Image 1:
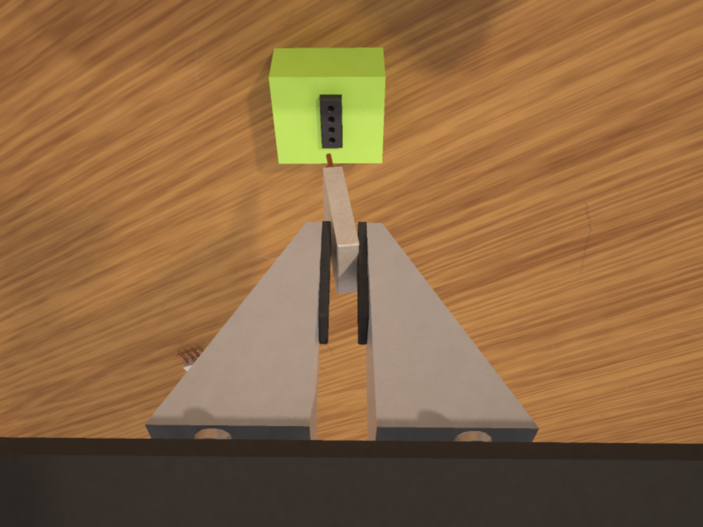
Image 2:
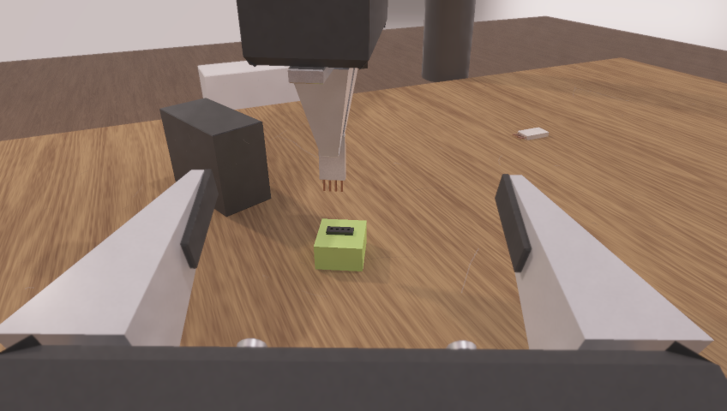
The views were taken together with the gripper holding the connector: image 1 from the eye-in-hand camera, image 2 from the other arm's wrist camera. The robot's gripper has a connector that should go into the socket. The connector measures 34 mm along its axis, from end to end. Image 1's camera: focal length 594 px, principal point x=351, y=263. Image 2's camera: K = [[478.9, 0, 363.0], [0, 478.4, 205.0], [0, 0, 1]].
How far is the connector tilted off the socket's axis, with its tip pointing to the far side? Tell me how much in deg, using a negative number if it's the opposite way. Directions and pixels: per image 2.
-8

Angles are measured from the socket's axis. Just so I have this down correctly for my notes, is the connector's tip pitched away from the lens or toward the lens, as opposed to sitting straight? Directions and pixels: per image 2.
Toward

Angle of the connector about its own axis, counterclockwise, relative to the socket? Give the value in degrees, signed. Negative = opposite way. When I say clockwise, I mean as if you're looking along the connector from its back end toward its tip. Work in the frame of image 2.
-2

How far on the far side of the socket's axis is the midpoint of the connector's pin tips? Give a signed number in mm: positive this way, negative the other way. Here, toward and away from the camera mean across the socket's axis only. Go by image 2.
0

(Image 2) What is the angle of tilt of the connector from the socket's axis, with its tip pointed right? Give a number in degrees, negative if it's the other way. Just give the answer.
-1
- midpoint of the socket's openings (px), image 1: x=331, y=125
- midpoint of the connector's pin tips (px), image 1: x=328, y=172
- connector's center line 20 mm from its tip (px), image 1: x=339, y=226
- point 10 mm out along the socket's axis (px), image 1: x=330, y=145
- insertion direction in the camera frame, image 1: [0.00, -0.73, 0.69]
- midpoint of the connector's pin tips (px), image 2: x=333, y=191
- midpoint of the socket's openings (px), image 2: x=340, y=229
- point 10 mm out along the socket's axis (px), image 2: x=339, y=215
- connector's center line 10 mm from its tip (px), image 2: x=332, y=174
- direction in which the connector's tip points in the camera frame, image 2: [0.00, 0.93, 0.37]
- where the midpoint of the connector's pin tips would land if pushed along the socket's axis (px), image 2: x=334, y=228
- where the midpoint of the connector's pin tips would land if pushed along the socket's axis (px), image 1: x=331, y=114
